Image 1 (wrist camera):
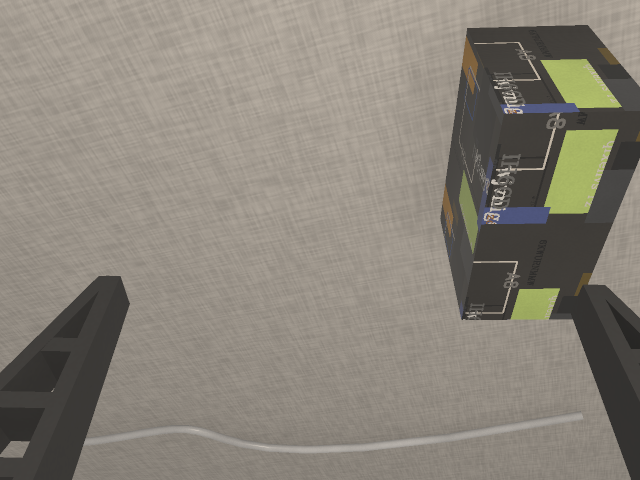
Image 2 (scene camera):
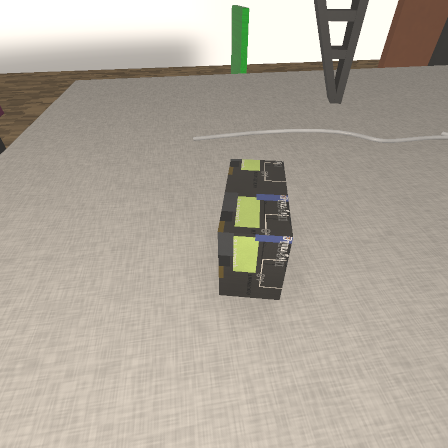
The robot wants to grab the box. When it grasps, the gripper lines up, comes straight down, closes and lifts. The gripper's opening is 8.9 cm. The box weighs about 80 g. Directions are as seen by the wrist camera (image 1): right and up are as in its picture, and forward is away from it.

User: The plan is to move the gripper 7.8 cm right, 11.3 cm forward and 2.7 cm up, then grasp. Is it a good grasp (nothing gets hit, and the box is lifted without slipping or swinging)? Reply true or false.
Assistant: true
